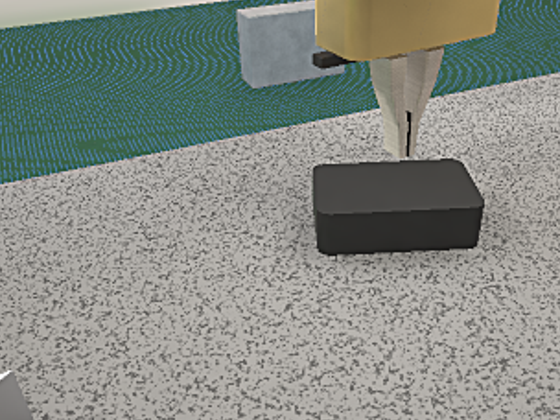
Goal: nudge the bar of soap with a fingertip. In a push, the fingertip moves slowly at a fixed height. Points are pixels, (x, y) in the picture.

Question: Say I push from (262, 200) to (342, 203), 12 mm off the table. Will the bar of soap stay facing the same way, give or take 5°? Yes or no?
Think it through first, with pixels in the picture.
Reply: In the picture, it goes mostly right.
The center of mass is at (392, 204).
The push's line passes through the center of mass.
Pushing right, through the center of mass, slides it with almost no turn.
Answer: Yes
